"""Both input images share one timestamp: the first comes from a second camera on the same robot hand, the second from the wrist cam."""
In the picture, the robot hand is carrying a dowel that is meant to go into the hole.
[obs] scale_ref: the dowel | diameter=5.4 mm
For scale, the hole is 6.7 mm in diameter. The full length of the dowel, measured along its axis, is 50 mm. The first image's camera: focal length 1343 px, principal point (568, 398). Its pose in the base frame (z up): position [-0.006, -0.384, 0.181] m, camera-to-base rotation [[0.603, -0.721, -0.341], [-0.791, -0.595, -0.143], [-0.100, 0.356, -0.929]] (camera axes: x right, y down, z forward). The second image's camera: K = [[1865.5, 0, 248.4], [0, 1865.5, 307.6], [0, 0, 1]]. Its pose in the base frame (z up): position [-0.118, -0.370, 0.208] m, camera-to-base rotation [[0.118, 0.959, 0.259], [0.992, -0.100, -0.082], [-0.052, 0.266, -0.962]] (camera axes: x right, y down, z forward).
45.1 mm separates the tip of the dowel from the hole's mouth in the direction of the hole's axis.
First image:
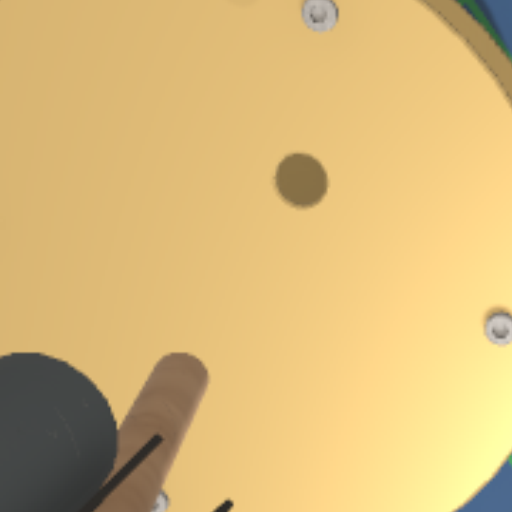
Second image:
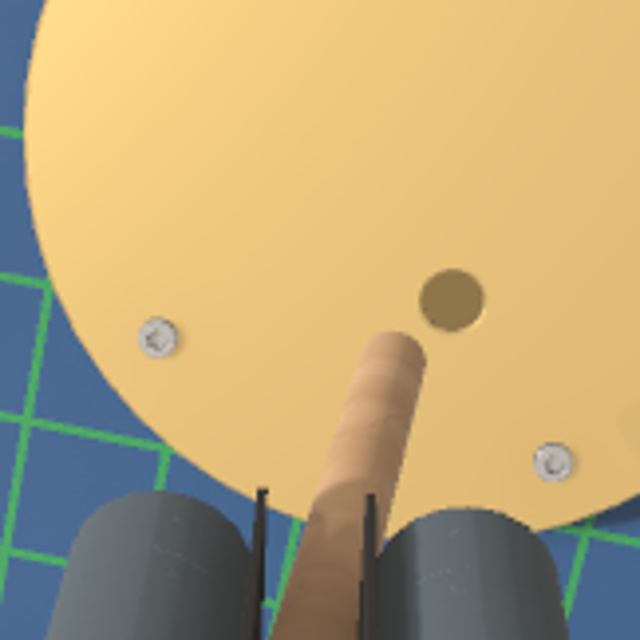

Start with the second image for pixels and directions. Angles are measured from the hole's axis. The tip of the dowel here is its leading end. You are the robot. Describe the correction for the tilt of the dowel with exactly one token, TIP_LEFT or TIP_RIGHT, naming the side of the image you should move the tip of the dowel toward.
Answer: TIP_LEFT
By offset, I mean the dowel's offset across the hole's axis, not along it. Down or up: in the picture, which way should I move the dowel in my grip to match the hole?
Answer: down
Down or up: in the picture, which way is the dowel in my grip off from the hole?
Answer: up
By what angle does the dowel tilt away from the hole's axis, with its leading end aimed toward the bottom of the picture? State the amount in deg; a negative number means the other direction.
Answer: -8
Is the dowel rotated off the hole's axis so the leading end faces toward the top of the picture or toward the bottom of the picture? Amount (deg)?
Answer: 8° up
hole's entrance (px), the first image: (299, 180)
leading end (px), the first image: (180, 378)
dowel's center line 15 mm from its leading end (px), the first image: (151, 435)
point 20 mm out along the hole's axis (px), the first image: (249, 216)
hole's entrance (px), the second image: (452, 302)
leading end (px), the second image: (393, 360)
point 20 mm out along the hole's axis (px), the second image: (463, 356)
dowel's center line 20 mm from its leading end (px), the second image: (360, 475)
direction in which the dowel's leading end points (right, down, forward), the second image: [0.19, -0.39, 0.90]
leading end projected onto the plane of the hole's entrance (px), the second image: (383, 235)
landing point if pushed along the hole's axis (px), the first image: (308, 259)
